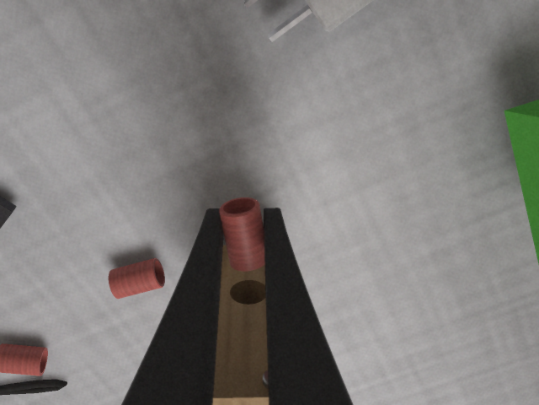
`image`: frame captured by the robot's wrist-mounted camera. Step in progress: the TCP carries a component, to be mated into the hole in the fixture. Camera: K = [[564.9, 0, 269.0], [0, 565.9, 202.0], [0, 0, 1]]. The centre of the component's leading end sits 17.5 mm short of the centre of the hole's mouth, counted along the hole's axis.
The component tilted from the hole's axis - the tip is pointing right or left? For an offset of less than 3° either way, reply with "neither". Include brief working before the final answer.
Tip at [249, 260]
10 mm back along its center line: [244, 232]
If it were straight, that would be at [248, 233]
The difference has a component of 4.5 px left
At about 3.29 px/mm, that's 4.5 / 3.29 = 1.4 mm
Its rear end leans asin(1.4 / 10) = 8° that way, so its tip points right
Answer: Right

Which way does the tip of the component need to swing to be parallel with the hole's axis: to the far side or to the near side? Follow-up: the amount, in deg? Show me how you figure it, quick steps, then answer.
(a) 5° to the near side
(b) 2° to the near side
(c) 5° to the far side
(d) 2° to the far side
If it were straight, the component would be seen about 54° from end-on
It's seen about 59° from end-on
Its rear end leans 59 - 54 = 5° to the far side, so its tip points to the near side
Answer: c

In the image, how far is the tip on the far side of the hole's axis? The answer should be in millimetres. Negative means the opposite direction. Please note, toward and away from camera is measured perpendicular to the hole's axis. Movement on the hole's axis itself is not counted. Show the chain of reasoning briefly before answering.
Tip at [249, 260], hole at [248, 291]
Gap along the axis ≈ 17.5 mm
Pushed straight in, it lands at [250, 303]
Its miss has a component of 11.9 px to the near side
Scale that way ≈ 1.95 px/mm
Offset = 11.9 / 1.95 = 6.1 mm
Answer: -6.1
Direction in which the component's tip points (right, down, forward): [0.14, 0.89, 0.44]
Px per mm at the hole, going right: 3.0
